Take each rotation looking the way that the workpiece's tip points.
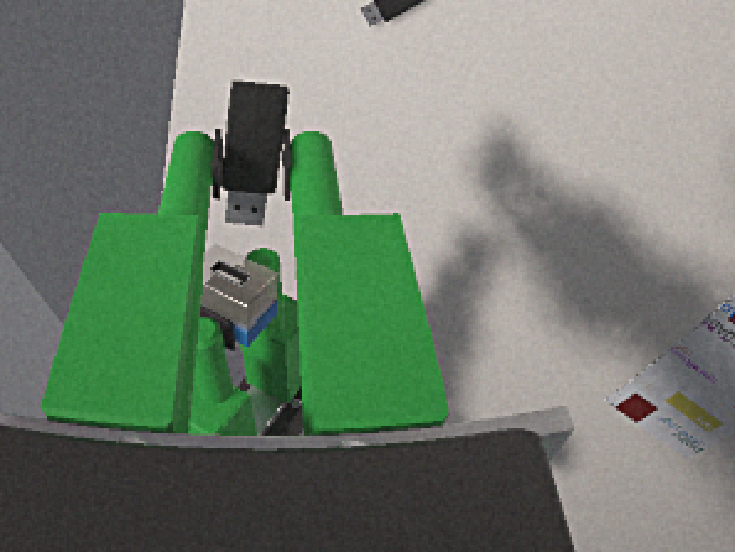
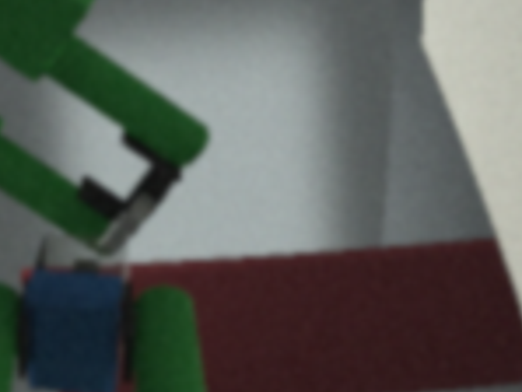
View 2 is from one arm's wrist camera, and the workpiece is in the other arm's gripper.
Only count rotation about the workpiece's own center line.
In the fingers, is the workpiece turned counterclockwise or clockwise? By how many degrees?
counterclockwise, 1°
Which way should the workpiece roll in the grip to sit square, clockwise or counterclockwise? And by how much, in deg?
clockwise, 1°
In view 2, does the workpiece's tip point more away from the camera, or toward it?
toward
